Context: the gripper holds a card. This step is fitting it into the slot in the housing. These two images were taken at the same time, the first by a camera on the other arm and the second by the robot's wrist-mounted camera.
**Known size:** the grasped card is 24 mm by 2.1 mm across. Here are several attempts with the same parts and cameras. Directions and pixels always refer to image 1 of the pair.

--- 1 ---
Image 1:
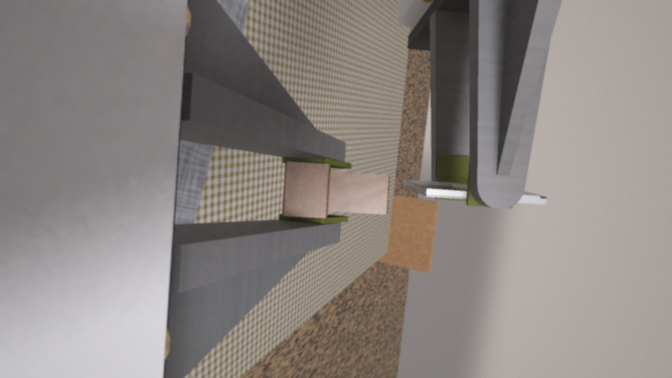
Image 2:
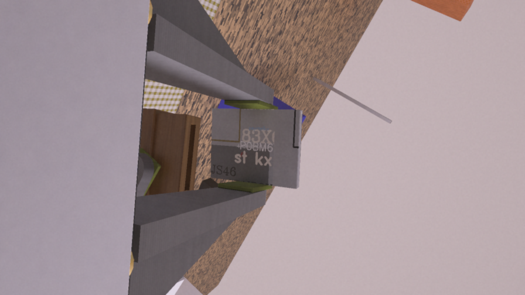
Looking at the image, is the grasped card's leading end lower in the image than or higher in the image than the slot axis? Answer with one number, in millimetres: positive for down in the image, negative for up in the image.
-2.6
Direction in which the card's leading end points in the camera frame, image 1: [-1.00, -0.07, -0.07]

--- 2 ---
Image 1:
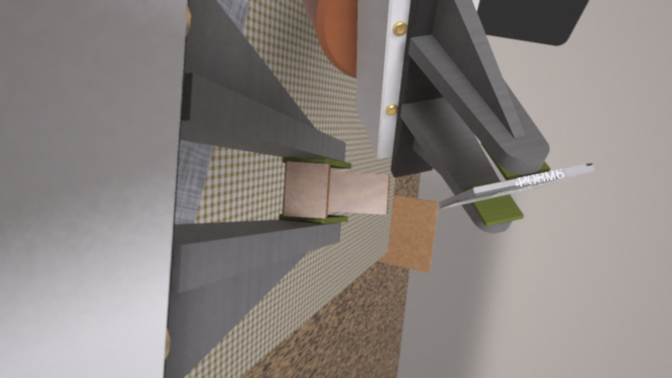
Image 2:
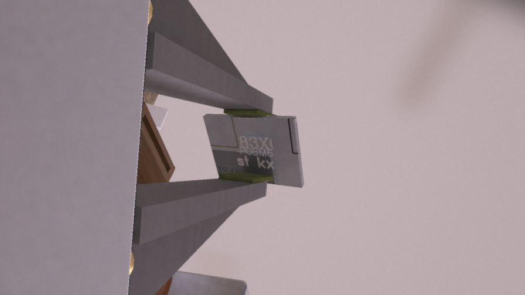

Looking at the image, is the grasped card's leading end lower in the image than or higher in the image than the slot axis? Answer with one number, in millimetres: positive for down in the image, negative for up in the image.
0.1
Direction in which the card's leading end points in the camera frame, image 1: [-0.97, 0.19, -0.13]

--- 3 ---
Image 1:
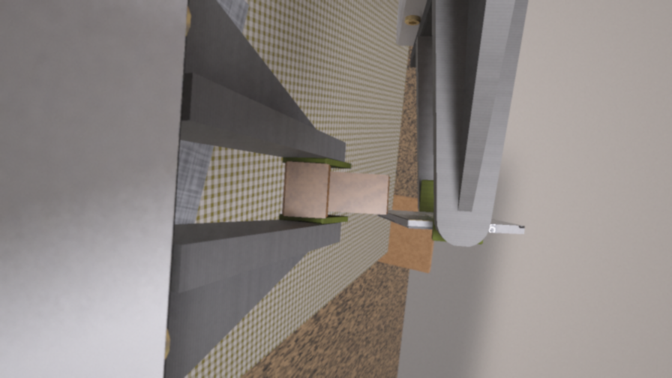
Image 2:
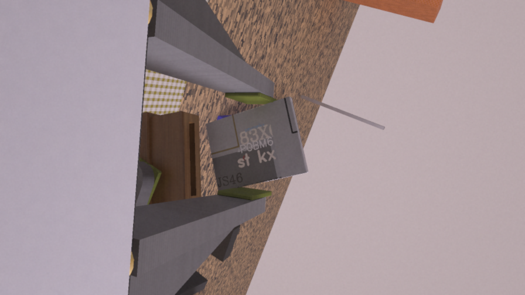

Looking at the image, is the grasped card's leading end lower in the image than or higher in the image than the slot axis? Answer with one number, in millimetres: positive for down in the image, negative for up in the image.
6.0
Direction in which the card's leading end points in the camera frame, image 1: [-0.97, -0.07, -0.21]

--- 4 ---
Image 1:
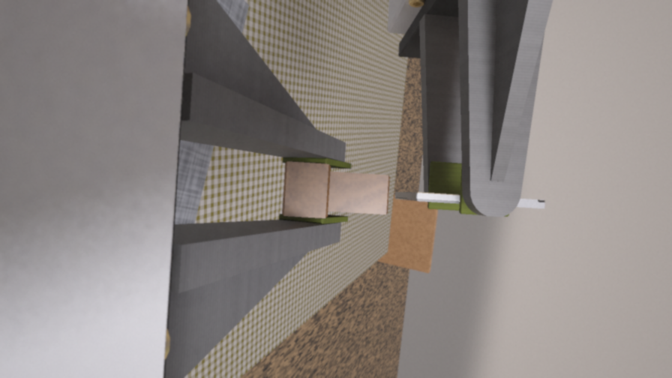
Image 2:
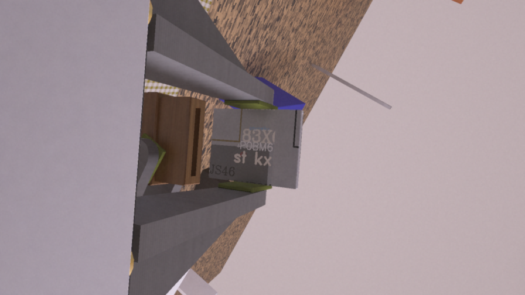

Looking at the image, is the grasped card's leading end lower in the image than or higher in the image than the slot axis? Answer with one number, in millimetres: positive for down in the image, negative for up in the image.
0.0
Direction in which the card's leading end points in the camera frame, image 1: [-1.00, -0.06, -0.07]
